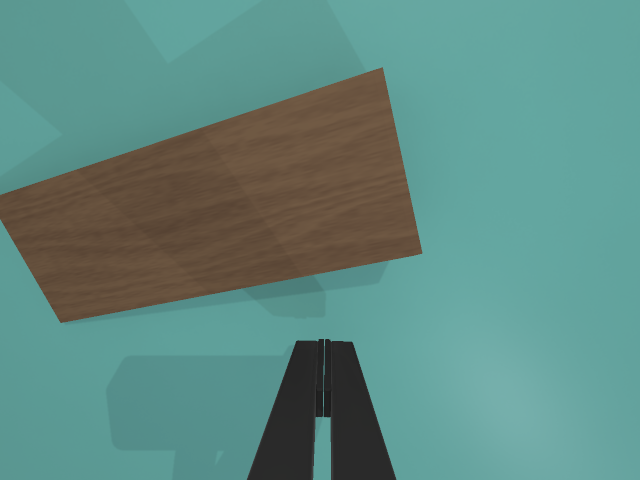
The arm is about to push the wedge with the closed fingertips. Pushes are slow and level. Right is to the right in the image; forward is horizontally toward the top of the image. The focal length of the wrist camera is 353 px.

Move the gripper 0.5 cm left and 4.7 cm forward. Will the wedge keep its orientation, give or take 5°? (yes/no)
no
